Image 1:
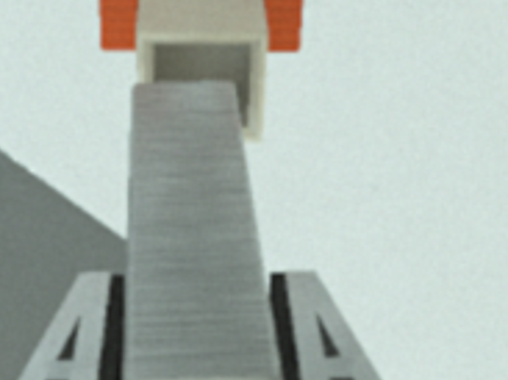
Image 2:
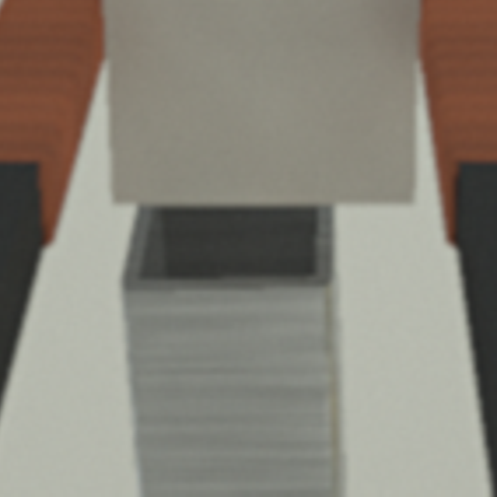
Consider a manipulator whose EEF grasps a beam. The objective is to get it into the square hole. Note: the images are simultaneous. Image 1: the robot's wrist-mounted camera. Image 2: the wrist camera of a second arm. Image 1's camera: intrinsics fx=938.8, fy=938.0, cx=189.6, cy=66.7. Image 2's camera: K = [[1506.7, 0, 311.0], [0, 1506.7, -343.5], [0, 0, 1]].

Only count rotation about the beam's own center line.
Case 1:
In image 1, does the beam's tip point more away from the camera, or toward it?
away
